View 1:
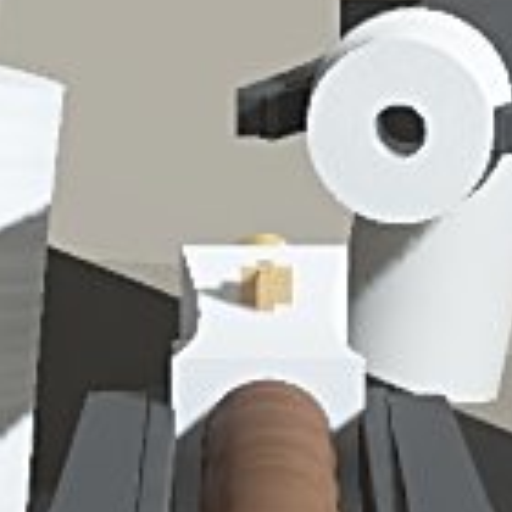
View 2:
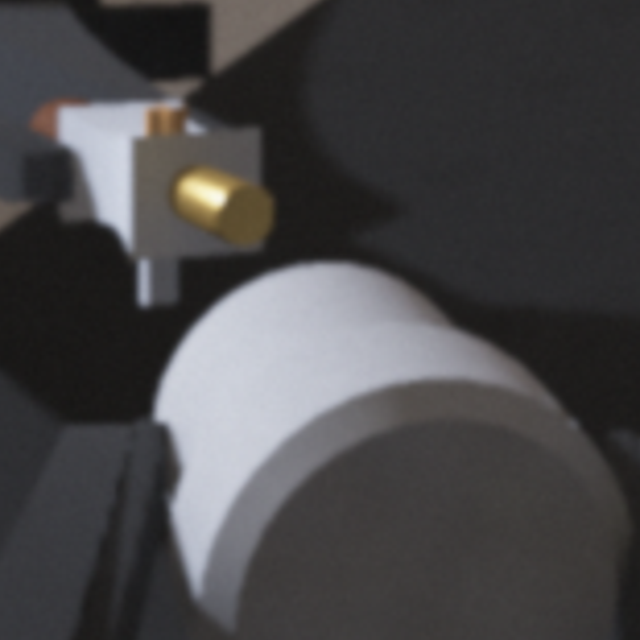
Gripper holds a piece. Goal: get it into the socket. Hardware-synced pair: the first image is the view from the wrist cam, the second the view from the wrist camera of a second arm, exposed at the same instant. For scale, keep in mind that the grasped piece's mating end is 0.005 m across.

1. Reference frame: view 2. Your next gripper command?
Swing the piece's rear end 9 degrees right and 7 degrees toward the top of the picture, pivoting on its tip. Shift the piece 6.2 mm left and 3.9 mm toward the top of the picture. Then push it straight in.
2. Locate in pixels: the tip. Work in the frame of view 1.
(262, 264)
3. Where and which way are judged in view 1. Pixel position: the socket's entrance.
(399, 131)
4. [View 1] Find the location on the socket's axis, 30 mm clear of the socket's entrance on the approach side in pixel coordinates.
(373, 173)
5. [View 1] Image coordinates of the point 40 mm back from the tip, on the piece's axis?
(269, 485)
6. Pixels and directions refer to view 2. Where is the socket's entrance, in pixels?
(317, 422)
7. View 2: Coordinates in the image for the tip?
(245, 215)
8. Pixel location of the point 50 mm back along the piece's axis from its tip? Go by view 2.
(73, 139)
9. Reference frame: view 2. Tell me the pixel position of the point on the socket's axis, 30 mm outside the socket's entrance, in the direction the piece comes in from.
(220, 263)
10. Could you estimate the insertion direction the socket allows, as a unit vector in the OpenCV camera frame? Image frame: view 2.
[0.27, 0.15, -0.95]
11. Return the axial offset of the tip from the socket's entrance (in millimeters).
53.4 mm
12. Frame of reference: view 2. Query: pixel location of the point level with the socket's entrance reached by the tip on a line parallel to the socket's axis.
(423, 477)
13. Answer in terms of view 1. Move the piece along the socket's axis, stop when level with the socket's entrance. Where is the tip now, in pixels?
(335, 166)
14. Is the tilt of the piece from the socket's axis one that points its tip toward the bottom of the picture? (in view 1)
no
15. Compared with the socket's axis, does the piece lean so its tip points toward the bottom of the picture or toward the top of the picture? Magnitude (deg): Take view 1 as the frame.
up, 7 degrees
